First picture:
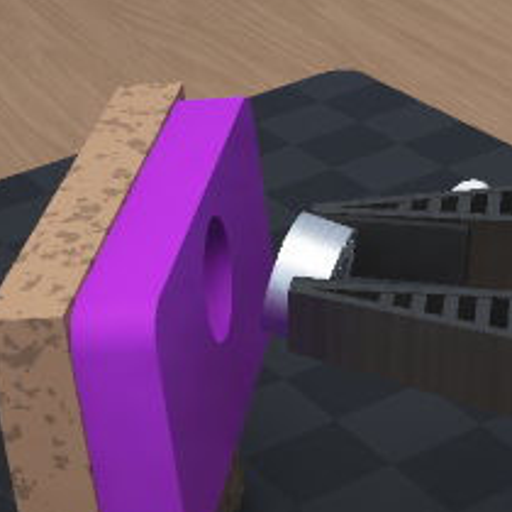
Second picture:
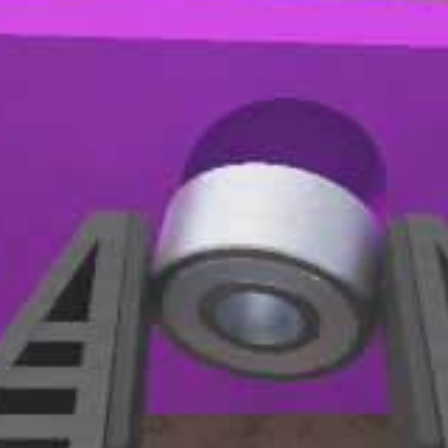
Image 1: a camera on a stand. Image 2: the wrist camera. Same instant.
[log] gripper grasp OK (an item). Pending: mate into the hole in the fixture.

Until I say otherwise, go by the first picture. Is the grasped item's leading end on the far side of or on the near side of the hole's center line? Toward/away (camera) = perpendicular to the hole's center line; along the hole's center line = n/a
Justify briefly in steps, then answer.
The first picture: leading end at x=284, y=271, hole at x=218, y=278
The second picture: leading end at x=275, y=239, hole at x=285, y=192
Let g be the gap along the axis, d the offset away from the first picture's camera, and s the offset downward in the first picture
s ≈ -0.7 mm
In the first picture it looks 11.5 mm out along the axis: 0.98 g + 0.22 d = 11.5
In the second picture it looks -1.3 mm across the axis (right is positive): 0.84 d - 0.54 s = -1.3
Solving: g = 12.2 mm, d = -2.0 mm
So: near side
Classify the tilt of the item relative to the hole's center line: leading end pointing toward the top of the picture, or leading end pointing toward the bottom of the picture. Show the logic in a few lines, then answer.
Leading end at x=284, y=271
10 mm back along its center line: x=338, y=290
If it were straight, that would be at x=341, y=268
The difference has a component of 22.0 px toward the bottom of the picture
At about 5.87 px/mm, that's 22.0 / 5.87 = 3.7 mm
Its rear end leans asin(3.7 / 10) = 22° that way, so its leading end points toward the top of the picture
So: up
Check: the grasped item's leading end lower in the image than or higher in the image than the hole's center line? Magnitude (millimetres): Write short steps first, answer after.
Leading end at x=284, y=271, hole at x=218, y=278
Gap along the axis ≈ 12.2 mm
Pushed straight in, it lands at x=215, y=274
Its miss has a component of 4.3 px toward the top of the picture
Scale that way ≈ 5.78 px/mm
Offset = 4.3 / 5.78 = 0.7 mm
So: 0.7 mm higher
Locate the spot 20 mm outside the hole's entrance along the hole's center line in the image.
x=330, y=273
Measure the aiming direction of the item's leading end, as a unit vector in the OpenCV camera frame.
[-0.93, -0.31, 0.20]
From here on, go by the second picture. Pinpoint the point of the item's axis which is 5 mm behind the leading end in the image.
x=267, y=280
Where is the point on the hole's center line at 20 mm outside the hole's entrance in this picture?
x=292, y=297
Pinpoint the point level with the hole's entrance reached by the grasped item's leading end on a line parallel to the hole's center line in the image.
x=272, y=179
